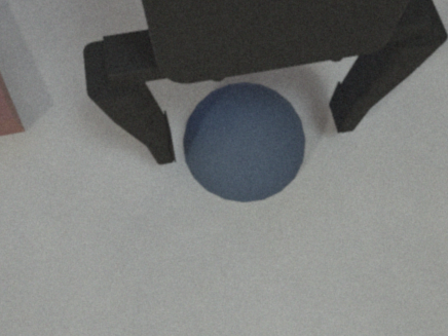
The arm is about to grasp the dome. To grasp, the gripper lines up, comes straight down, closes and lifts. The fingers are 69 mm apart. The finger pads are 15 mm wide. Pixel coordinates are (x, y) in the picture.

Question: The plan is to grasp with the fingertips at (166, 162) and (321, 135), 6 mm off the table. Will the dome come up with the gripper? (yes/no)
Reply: yes
